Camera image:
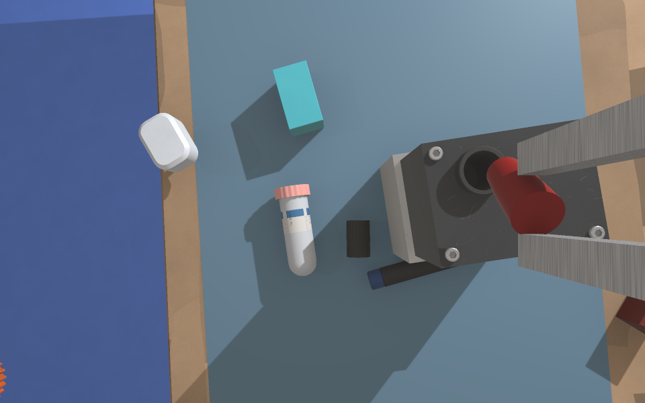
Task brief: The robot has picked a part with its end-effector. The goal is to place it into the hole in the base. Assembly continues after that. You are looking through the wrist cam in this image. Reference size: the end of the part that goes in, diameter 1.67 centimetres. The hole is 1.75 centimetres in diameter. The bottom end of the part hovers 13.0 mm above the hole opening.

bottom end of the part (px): (504, 173)
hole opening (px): (483, 170)
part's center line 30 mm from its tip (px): (532, 208)
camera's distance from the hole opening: 20.0 cm
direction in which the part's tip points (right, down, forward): [0.05, -0.47, 0.88]
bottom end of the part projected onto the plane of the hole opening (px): (492, 175)
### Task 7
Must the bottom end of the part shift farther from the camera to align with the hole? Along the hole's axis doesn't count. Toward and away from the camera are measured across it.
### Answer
no
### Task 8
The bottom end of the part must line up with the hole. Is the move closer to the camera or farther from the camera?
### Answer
closer
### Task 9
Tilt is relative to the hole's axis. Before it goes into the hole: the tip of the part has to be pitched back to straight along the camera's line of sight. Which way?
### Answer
Toward the lens
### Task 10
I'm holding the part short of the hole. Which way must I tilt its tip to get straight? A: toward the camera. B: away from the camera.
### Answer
A
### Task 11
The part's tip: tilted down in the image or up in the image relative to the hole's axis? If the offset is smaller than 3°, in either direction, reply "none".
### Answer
up
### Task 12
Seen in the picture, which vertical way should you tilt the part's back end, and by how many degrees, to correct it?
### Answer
Up, 28°
